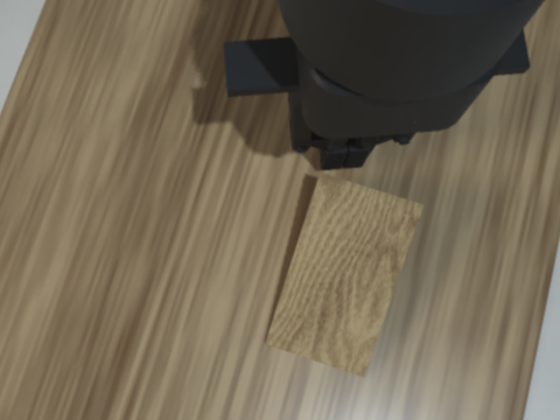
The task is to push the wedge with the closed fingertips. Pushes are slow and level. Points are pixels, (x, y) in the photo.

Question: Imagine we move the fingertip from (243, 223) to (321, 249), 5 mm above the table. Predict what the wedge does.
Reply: It slides along with almost no turn.
